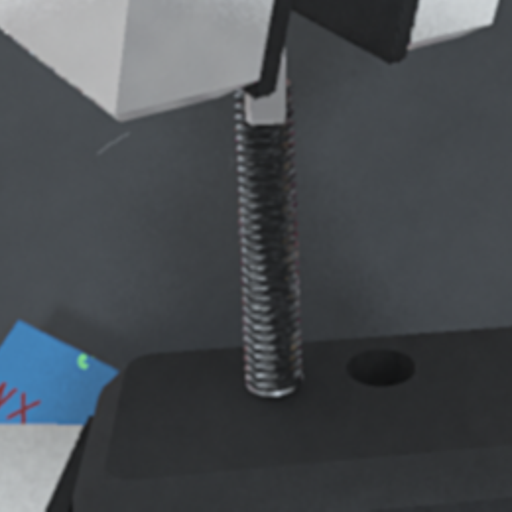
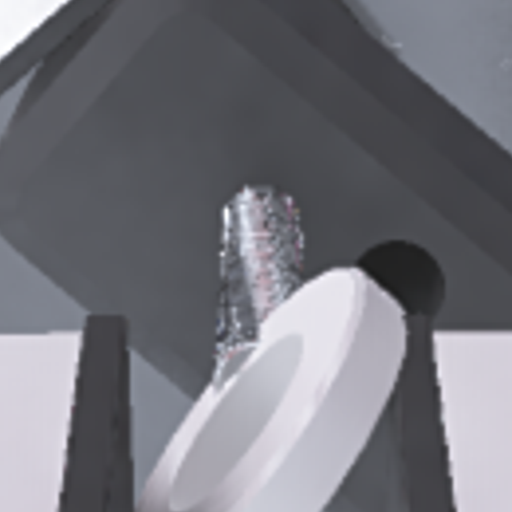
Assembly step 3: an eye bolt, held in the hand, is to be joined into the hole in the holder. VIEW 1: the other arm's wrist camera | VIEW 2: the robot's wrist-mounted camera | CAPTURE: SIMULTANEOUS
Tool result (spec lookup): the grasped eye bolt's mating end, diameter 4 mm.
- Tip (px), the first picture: (274, 383)
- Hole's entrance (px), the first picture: (381, 367)
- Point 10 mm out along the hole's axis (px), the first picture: (380, 238)
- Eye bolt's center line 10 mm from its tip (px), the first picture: (269, 248)
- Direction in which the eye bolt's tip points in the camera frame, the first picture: [0.01, 0.98, 0.19]
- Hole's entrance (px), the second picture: (396, 288)
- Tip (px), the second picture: (261, 220)
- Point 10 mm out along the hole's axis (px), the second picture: (409, 366)
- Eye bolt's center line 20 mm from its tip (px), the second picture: (260, 373)
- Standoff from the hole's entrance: 0.5 mm
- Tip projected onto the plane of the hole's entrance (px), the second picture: (261, 216)
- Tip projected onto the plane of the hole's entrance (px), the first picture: (274, 389)
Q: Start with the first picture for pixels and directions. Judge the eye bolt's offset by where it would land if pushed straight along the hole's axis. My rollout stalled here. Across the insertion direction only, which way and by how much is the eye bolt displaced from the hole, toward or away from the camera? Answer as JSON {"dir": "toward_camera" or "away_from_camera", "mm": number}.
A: {"dir": "toward_camera", "mm": 2.4}
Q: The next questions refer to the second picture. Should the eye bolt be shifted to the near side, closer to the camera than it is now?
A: No
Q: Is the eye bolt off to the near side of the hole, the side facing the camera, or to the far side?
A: near
